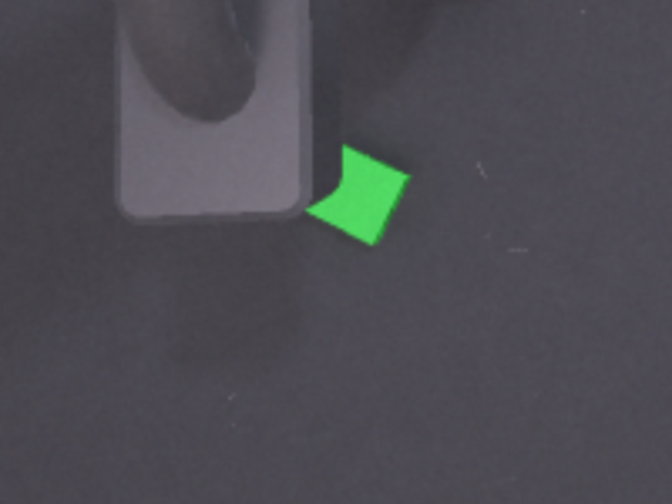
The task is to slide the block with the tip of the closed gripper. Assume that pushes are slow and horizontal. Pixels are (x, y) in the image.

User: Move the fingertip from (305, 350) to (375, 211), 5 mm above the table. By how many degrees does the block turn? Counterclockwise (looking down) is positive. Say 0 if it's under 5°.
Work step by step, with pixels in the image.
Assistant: In the image, it goes mostly up.
The center of mass is at (358, 193).
The push's line passes right of the center of mass.
Pushing up, right of the center of mass, turns it counterclockwise.
Answer: 29
